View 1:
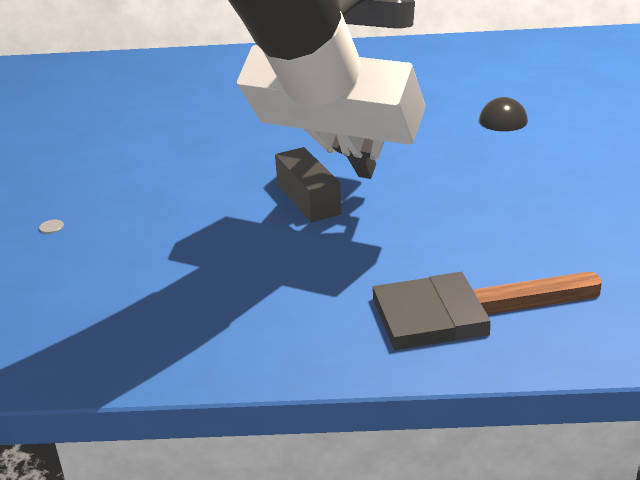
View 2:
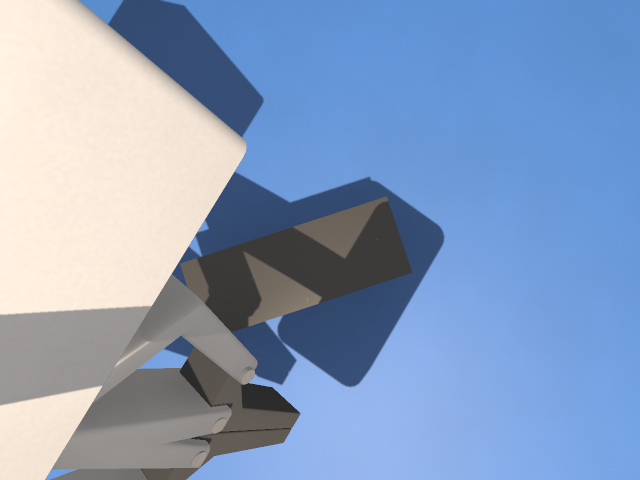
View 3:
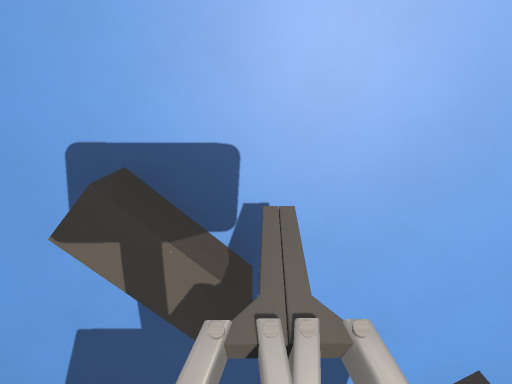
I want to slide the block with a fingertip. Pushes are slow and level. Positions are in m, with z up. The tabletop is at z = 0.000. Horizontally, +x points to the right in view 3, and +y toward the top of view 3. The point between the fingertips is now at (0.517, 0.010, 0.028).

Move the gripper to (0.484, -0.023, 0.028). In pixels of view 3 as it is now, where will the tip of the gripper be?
(199, 291)

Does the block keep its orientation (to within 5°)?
No

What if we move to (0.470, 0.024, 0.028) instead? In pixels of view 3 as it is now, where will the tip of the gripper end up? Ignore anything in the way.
(156, 184)
